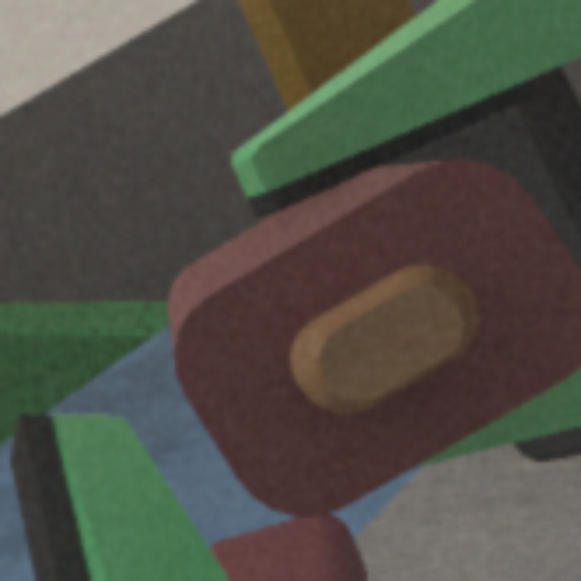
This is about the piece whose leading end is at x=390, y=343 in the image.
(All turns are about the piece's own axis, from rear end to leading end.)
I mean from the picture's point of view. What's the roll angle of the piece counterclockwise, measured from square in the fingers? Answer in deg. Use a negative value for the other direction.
9
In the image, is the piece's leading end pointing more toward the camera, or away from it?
toward
